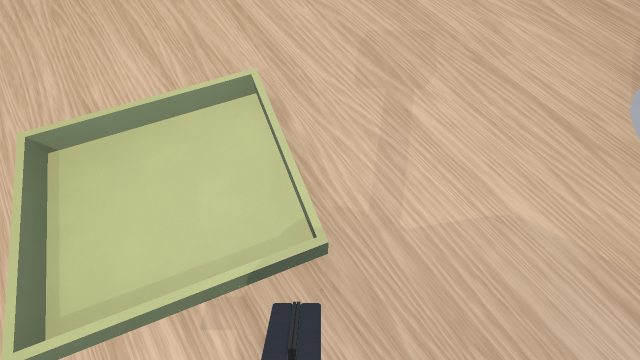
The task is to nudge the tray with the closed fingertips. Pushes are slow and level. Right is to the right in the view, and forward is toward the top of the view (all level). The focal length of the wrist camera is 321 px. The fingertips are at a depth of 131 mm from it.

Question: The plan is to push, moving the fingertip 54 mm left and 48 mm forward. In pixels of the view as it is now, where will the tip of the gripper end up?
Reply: [188, 215]

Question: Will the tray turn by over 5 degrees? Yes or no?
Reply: No

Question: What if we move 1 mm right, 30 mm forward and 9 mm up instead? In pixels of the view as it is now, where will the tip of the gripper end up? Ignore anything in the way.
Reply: [300, 247]
